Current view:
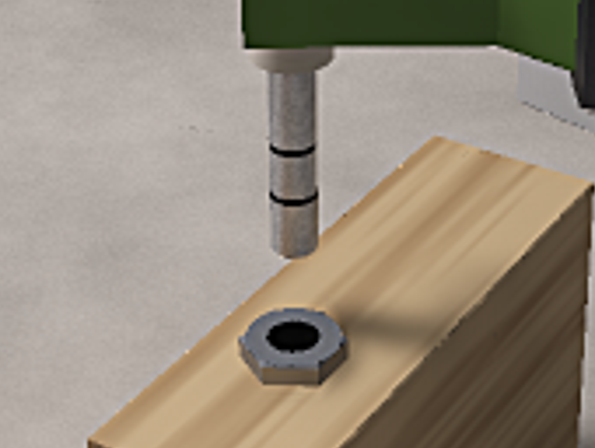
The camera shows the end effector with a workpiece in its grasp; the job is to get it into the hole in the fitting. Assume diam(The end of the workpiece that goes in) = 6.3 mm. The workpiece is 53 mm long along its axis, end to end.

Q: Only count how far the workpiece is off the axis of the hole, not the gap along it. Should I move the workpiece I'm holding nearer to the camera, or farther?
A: I should move it nearer.
